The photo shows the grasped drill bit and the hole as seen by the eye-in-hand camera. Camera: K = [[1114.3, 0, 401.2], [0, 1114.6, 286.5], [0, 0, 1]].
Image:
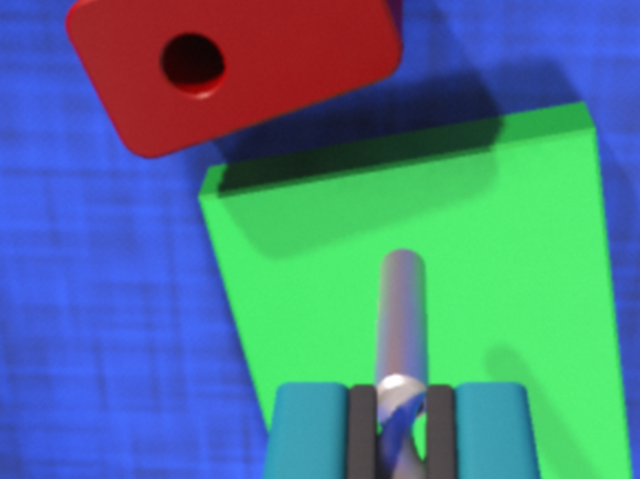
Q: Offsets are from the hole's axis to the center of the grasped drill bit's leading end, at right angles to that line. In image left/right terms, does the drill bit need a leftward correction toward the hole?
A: Yes

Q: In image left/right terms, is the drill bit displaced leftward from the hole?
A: No

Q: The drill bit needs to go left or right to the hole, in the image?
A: Left

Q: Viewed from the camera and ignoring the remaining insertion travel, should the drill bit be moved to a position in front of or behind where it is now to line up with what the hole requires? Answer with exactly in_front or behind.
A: in_front

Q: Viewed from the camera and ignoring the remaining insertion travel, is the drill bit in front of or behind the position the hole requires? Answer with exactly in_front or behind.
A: behind

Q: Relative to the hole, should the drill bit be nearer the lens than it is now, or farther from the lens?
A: Nearer
